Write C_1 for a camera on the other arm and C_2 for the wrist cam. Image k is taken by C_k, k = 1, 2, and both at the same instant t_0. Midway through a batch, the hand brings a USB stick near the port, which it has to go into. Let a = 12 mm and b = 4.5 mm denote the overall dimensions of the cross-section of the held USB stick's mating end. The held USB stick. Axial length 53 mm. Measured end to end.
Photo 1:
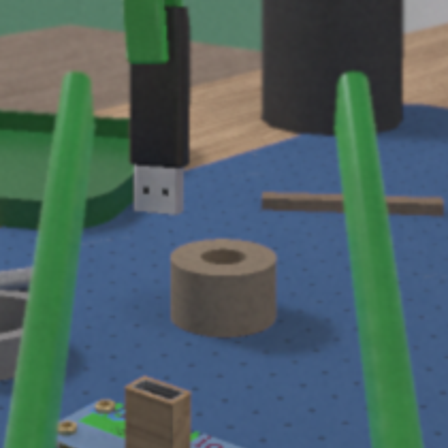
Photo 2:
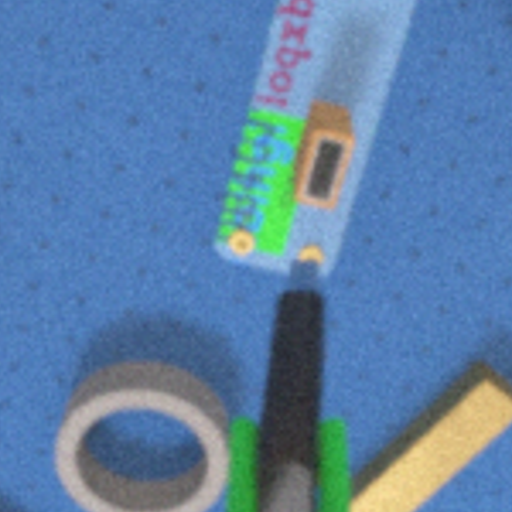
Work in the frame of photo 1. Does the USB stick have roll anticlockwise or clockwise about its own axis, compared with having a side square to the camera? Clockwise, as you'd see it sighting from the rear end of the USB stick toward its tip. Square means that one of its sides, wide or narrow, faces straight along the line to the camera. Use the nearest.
clockwise
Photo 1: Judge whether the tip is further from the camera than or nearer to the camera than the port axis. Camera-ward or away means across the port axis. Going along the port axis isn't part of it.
further
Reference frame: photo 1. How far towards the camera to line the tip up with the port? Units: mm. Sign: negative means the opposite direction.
5.7
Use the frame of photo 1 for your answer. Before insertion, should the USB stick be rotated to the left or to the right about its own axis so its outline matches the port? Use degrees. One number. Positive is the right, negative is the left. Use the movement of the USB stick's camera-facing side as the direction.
-15
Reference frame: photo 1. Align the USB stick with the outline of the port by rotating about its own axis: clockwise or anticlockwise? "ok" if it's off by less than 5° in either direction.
clockwise
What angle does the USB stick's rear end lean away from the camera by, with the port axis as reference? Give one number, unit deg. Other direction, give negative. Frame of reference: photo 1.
5
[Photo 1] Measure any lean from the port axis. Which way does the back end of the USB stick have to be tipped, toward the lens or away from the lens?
Toward the lens
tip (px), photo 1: (159, 211)
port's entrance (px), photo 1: (157, 389)
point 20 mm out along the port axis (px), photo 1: (157, 314)
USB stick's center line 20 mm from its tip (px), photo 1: (159, 133)
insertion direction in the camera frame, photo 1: [0.00, 0.99, 0.10]
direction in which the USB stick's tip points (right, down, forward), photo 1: [-0.01, 1.00, 0.01]
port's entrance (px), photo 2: (324, 170)
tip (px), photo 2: (305, 291)
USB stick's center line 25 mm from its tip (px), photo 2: (296, 380)
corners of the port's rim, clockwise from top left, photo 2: (321, 138), (345, 144), (328, 201), (304, 195)
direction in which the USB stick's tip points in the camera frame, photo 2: [0.06, -0.52, 0.85]
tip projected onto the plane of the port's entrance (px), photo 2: (297, 179)
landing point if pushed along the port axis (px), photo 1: (159, 379)
